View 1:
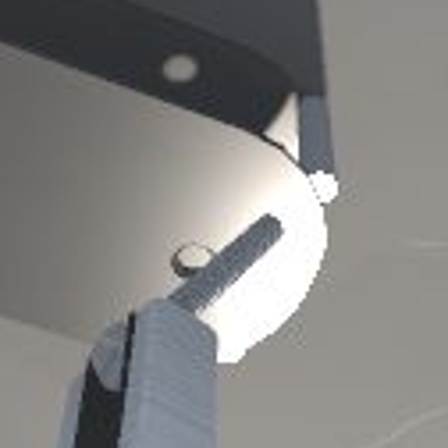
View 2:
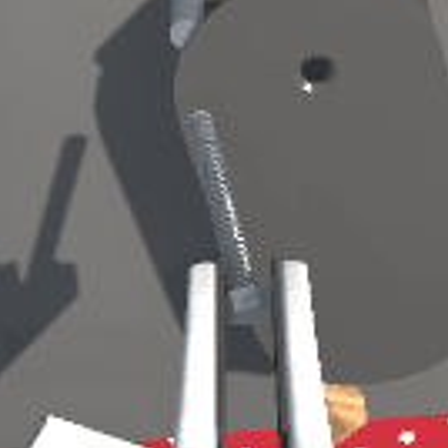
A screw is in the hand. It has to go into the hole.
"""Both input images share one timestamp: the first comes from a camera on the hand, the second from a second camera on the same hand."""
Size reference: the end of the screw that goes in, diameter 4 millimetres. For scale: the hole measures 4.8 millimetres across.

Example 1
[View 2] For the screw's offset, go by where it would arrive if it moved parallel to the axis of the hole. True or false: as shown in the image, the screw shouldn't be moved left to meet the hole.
True
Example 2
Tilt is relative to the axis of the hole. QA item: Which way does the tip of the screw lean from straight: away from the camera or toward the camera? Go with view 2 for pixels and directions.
The tip leans 31° toward the camera.
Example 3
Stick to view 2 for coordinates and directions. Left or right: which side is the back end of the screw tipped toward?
Right
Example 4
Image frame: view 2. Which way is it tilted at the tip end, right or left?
left
